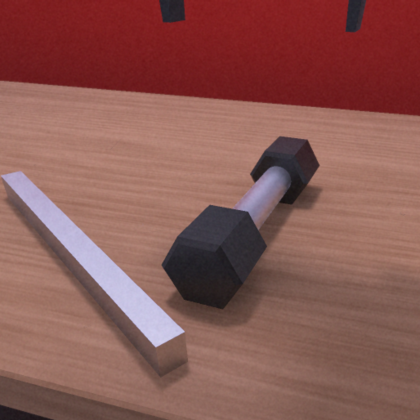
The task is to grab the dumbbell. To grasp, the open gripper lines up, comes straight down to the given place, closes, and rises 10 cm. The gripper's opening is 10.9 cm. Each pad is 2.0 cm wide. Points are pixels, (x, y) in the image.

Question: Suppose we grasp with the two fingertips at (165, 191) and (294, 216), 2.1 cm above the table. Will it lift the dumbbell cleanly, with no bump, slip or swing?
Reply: Yes.
